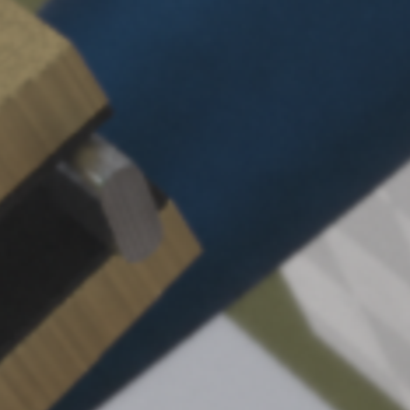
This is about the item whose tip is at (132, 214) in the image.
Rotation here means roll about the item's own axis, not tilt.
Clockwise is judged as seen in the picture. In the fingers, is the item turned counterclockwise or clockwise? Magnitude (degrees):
clockwise, 8°
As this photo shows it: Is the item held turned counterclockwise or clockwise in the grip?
clockwise
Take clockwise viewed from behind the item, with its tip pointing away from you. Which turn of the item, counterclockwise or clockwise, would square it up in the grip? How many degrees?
clockwise, 8°
